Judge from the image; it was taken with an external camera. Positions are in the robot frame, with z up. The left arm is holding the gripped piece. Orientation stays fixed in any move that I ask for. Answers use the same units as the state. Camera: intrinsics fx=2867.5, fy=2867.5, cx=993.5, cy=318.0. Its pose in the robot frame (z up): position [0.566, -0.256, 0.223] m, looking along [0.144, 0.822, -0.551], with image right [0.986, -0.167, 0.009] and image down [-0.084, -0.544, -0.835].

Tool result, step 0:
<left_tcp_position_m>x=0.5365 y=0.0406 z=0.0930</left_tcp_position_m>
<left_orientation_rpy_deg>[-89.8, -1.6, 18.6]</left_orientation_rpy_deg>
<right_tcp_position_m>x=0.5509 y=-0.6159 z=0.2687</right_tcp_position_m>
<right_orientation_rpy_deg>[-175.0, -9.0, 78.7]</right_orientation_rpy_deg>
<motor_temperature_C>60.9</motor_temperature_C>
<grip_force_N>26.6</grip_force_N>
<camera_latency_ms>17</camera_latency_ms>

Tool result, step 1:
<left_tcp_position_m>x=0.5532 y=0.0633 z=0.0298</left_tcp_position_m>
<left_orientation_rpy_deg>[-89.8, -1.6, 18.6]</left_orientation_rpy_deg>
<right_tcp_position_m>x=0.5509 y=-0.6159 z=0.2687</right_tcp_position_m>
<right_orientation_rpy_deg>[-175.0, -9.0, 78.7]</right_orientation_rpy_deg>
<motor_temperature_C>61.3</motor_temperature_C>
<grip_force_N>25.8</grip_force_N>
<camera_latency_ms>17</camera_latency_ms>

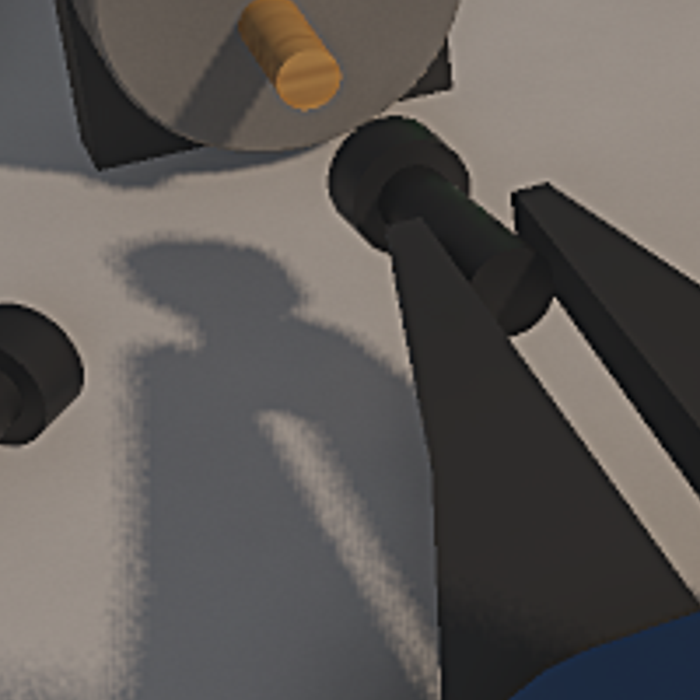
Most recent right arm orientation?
[-175.0, -9.0, 78.7]
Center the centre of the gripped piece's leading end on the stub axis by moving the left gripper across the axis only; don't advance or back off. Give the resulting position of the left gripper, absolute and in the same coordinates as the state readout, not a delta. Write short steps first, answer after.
Now at x=0.5532 y=0.0633 z=0.0298
Move by x=-0.0021 y=-0.0007 z=0.0016
x: 0.5532 - 0.0021 = 0.5511
y: 0.0633 - 0.0007 = 0.0626
z: 0.0298 + 0.0016 = 0.0314
Answer: x=0.5511 y=0.0626 z=0.0314
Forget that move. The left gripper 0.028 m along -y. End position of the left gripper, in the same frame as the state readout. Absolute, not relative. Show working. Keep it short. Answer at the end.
Now at x=0.5532 y=0.0633 z=0.0298
Move by x=0.0000 y=-0.0280 z=0.0000
x: 0.5532 + 0.0000 = 0.5532
y: 0.0633 - 0.0280 = 0.0353
z: 0.0298 + 0.0000 = 0.0298
Answer: x=0.5532 y=0.0353 z=0.0298
